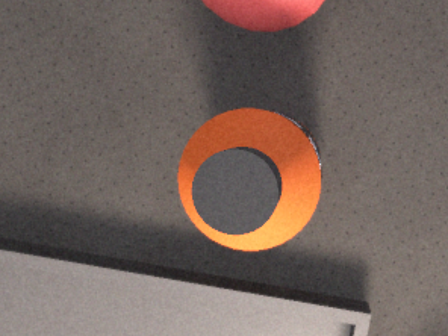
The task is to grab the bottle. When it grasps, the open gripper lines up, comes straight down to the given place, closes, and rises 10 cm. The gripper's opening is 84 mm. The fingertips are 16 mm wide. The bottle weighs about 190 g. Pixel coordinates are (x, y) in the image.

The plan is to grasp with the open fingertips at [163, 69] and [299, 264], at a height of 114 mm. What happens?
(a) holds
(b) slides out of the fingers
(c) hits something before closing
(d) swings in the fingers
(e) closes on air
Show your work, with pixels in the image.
Way in: clear.
The fingers overlap it by 22 mm from their tips.
Width at the pads: 29 mm
Once gripped, the pads press on it head-on.
Weight: about 190 g
Center of mass: [259, 172], 0 mm horizontally from the middle of where it's gripped
The pads can hold that.
Answer: a
